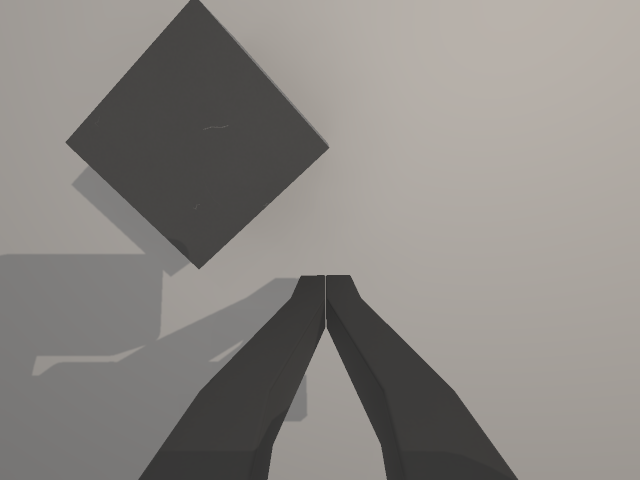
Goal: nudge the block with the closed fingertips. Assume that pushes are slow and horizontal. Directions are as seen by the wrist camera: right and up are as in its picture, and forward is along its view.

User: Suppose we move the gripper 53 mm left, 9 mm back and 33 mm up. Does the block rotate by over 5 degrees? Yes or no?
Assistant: Yes

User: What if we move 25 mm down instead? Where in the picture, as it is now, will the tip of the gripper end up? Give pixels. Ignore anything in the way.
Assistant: (325, 357)

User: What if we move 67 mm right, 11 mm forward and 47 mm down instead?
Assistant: (493, 403)
